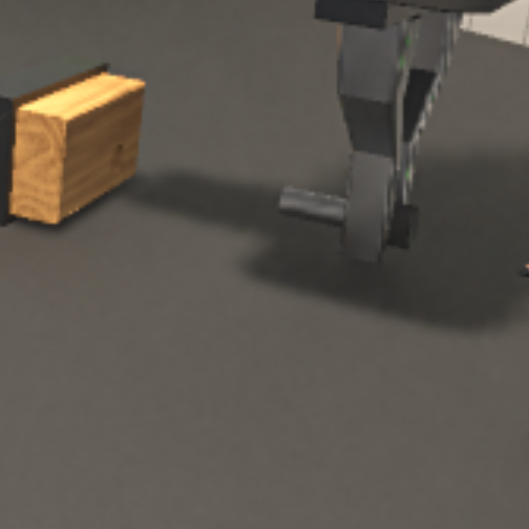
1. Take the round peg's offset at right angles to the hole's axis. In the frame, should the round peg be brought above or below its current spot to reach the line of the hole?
Above
